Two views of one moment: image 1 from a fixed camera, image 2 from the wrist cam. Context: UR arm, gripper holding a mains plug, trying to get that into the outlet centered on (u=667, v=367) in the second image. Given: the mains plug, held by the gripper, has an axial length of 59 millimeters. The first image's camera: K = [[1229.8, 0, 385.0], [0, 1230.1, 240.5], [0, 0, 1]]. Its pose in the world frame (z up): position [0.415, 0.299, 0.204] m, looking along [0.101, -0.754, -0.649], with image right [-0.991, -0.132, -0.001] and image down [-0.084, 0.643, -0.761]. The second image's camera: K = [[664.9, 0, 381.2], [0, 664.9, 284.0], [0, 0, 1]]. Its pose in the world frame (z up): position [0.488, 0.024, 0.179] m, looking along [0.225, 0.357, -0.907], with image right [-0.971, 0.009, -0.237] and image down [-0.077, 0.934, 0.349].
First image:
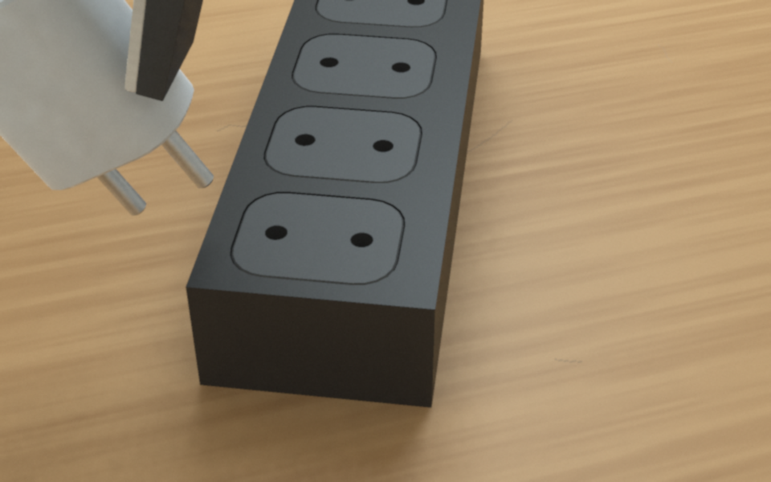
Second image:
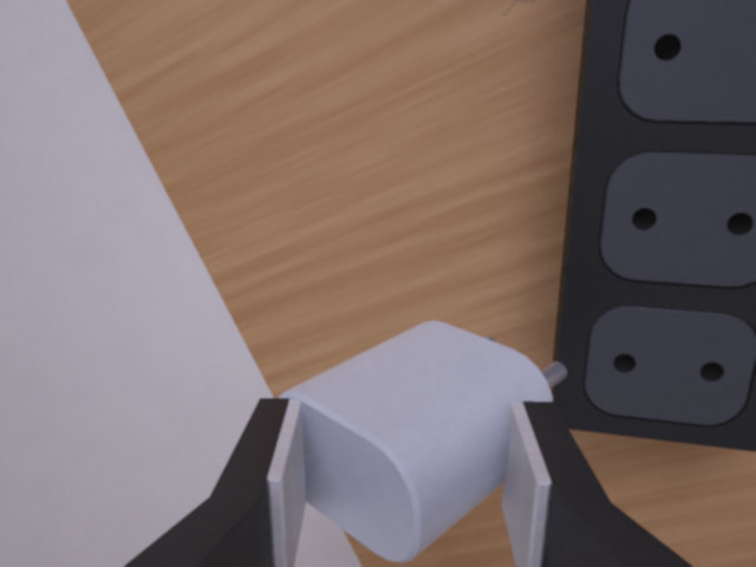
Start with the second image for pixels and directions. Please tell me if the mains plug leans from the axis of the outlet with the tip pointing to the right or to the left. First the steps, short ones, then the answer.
Tip at [523, 355]
50 mm back along its center line: [371, 453]
If it were straight, that would be at [510, 490]
The difference has a component of 140.7 px to the left
At about 5.56 px/mm, that's 140.7 / 5.56 = 25.3 mm
Its back end leans asin(25.3 / 50) = 30° that way, so its tip points to the right
Answer: Right

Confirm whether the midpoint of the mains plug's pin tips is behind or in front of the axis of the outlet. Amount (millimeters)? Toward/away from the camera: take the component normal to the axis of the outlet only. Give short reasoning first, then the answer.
The second image: tip at [523, 355], outlet at [667, 367]
The first image: tip at [172, 196], outlet at [318, 236]
Let g be the gap along the axis, d the offset away from the second image's camera, and s the offset to the right in the second image
s ≈ -31.6 mm
In the second image it looks -10.4 mm out along the axis: 0.47 g + 0.86 d + 0.17 s = -10.4
In the first image it looks 10.2 mm out along the axis: 0.76 g - 0.64 d = 10.2
Solving: g = 5.8 mm, d = -9.0 mm
Answer: In front, 9.0 mm

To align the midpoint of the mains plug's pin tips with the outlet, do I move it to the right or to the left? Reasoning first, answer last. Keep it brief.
Tip at [523, 355], outlet at [667, 367]
Gap along the axis ≈ 5.9 mm
Pushed straight in, it lands at [524, 344]
Its miss has a component of 139.6 px to the left
Scale that way ≈ 4.41 px/mm
Offset = 139.6 / 4.41 = 31.7 mm
Answer: Right
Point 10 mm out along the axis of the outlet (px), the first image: [317, 200]
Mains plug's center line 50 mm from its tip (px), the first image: [20, 21]
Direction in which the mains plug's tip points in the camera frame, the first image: [0.51, 0.68, 0.53]
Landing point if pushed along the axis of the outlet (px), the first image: [175, 217]
